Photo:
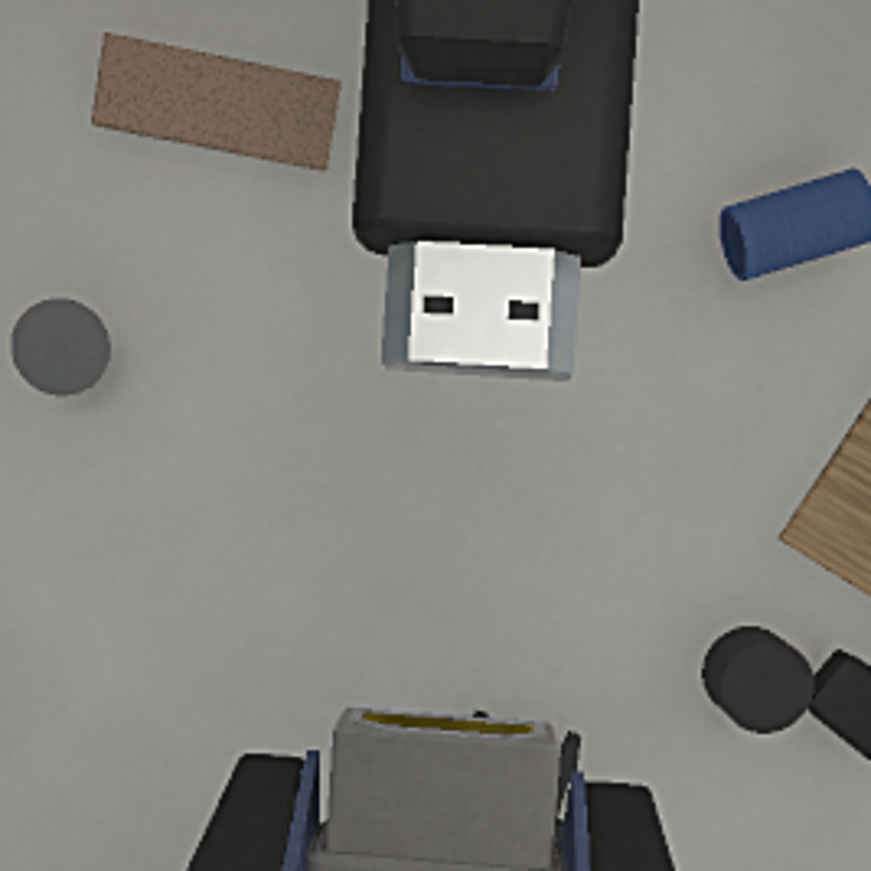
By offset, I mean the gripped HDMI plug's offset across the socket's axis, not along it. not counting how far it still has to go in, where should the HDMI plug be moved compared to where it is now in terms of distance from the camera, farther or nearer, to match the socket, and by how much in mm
farther, 11 mm
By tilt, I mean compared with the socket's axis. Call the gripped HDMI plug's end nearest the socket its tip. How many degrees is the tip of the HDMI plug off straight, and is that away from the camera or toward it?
5°, toward the camera
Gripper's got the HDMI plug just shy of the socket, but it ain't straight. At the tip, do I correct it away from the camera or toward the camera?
Away
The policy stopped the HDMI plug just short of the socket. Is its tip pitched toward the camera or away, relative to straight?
Its tip is pitched toward the camera.
